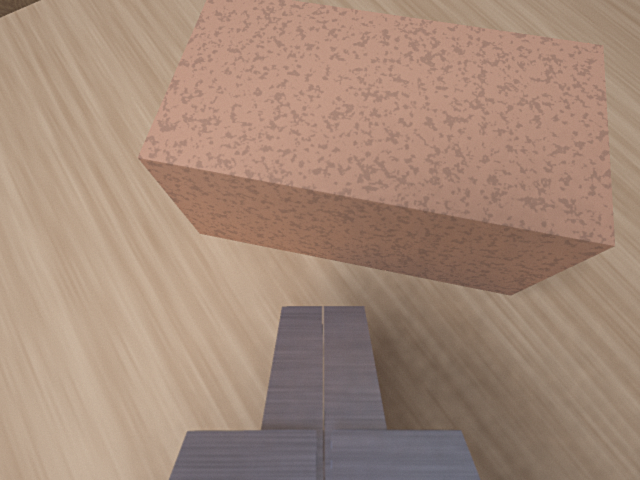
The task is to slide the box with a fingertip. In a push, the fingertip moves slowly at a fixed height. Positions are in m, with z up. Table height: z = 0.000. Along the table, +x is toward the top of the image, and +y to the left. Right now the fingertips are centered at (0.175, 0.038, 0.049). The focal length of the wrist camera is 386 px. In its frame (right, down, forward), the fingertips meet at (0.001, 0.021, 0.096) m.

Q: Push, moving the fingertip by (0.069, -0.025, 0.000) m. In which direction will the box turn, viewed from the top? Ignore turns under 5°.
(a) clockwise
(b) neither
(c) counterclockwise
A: c

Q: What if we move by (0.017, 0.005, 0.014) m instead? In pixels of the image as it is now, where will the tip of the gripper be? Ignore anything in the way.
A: (300, 240)

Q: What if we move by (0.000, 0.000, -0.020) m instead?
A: (322, 335)
